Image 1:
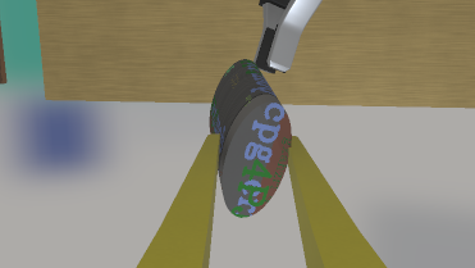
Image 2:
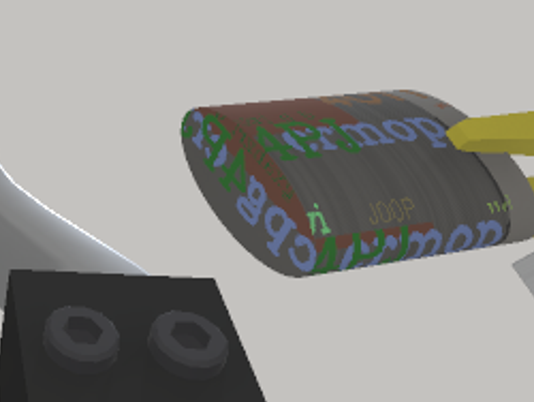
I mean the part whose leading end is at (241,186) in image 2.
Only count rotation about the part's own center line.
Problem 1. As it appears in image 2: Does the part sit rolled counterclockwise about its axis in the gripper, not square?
Yes

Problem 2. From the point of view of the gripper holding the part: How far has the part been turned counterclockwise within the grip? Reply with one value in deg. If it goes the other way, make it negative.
-14
